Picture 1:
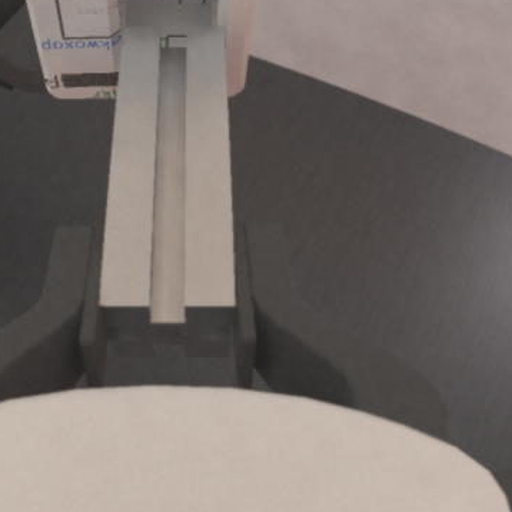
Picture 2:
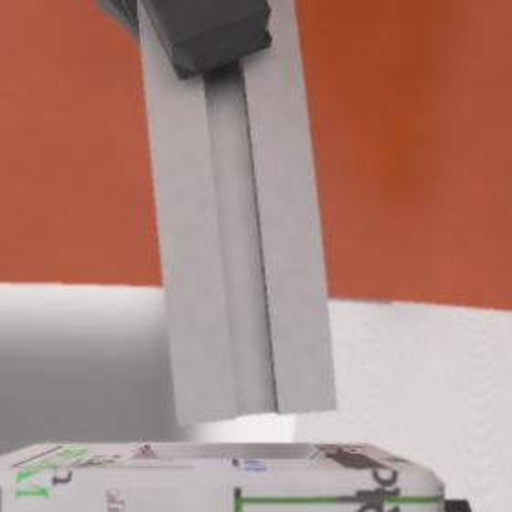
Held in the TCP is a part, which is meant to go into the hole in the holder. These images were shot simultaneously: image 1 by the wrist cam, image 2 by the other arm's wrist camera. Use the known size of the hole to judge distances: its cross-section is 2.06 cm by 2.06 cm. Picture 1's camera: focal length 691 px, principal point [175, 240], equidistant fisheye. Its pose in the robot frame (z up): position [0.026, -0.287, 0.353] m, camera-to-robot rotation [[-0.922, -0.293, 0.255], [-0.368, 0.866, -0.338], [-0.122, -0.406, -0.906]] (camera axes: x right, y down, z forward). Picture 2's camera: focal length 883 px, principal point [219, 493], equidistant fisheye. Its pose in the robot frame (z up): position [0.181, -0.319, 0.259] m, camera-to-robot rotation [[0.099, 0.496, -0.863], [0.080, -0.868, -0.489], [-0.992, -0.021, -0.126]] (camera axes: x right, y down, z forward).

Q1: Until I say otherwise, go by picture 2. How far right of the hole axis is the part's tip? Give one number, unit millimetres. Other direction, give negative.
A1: 3.0
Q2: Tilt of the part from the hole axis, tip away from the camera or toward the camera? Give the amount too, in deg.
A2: away, 2°
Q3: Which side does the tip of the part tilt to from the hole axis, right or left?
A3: right
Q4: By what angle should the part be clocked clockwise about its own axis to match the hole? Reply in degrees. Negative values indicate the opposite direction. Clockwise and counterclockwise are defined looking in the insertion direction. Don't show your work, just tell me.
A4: 1
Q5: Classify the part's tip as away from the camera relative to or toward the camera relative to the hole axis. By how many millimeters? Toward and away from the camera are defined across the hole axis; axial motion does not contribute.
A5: away, 1.3 mm
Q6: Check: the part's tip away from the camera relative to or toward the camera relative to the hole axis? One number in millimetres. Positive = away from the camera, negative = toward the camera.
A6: 1.3
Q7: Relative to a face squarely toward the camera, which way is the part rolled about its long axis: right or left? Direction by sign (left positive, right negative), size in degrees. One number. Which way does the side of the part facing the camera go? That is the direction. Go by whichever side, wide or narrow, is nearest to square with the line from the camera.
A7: -3
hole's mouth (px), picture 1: [168, 35]
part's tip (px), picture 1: [174, 62]
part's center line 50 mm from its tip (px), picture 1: [170, 270]
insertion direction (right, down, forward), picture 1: [-0.01, -0.90, 0.44]
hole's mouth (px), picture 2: [230, 450]
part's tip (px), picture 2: [253, 413]
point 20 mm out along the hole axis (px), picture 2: [230, 301]
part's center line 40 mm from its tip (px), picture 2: [224, 123]
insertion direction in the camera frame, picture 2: [0.00, 0.99, 0.12]
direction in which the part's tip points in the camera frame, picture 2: [0.10, 0.98, 0.15]
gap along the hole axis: 5.0 mm
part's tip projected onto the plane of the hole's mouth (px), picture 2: [253, 450]
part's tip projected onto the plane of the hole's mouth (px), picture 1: [174, 44]
